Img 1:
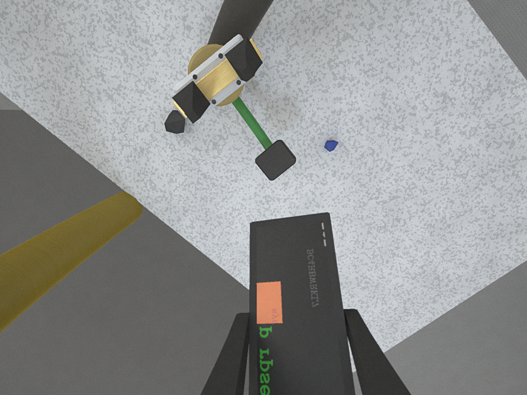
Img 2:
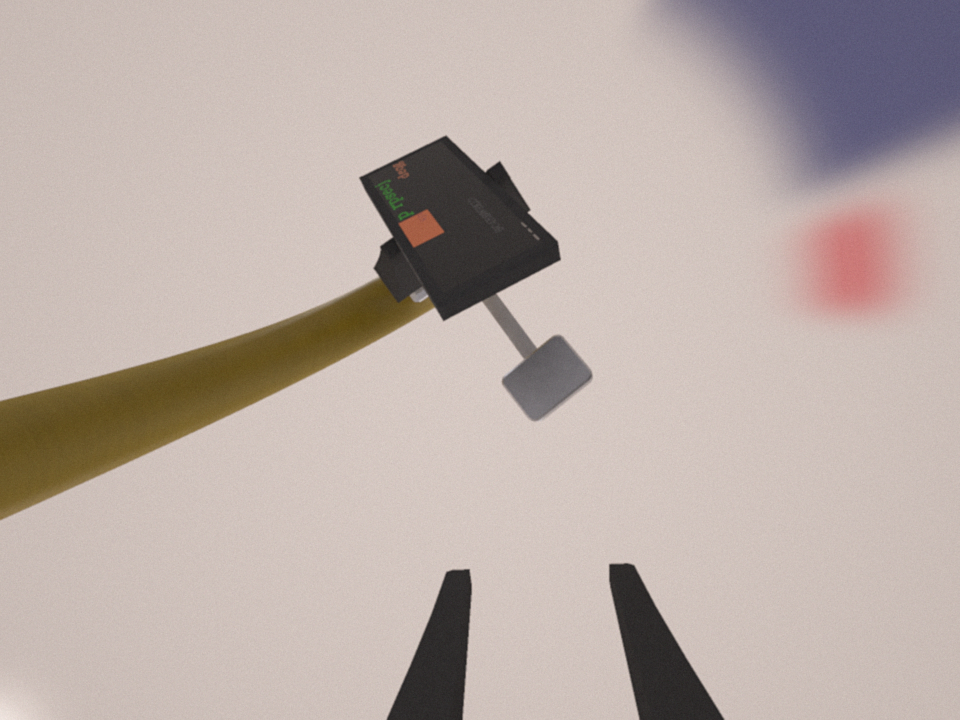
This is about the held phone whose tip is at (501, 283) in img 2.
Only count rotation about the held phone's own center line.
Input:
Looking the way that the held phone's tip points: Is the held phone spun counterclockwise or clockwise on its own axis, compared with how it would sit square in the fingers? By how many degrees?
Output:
10° counterclockwise

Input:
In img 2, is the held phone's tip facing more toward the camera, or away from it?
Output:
toward
